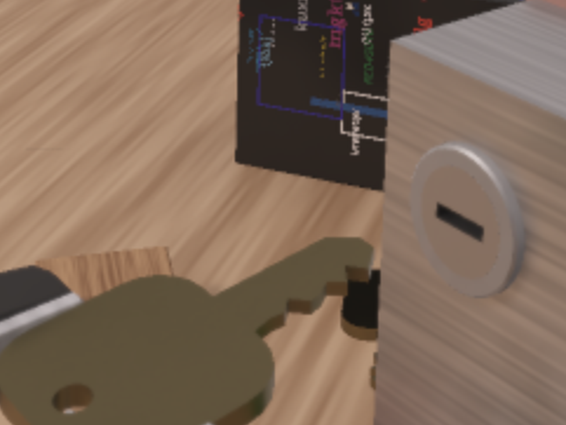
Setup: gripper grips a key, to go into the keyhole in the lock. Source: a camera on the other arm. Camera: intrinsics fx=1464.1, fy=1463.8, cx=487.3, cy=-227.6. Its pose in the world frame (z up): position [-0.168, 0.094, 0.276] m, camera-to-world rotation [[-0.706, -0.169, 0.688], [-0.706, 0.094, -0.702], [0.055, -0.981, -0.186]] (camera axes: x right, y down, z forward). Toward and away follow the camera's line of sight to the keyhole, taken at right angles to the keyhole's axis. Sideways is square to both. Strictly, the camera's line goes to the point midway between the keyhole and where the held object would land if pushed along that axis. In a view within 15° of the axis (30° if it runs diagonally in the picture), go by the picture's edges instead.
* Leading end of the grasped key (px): (367, 249)
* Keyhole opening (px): (459, 222)
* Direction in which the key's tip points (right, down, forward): [0.71, -0.20, 0.67]
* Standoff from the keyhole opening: 14.8 mm
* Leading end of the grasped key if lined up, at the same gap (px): (369, 260)
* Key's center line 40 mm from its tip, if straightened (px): (59, 379)
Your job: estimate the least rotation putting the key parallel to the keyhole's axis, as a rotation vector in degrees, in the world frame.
[6, 0, 0]
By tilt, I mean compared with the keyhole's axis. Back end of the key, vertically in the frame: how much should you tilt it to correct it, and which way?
5°, up
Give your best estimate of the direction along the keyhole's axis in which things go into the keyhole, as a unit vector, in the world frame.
[0.00, -1.00, 0.00]
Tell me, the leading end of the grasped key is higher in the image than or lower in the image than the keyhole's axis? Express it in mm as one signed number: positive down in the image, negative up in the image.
-1.3
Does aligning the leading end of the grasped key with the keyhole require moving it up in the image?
No
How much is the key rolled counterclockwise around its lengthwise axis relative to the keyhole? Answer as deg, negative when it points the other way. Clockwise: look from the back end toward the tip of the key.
-5
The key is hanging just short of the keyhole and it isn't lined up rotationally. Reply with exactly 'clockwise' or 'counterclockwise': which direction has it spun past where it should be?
clockwise
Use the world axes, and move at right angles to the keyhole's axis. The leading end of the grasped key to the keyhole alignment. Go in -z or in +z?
-z
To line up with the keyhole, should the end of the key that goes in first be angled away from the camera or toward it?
away
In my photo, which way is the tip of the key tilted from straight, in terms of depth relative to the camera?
Toward the camera
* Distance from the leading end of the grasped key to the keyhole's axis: 1.3 mm
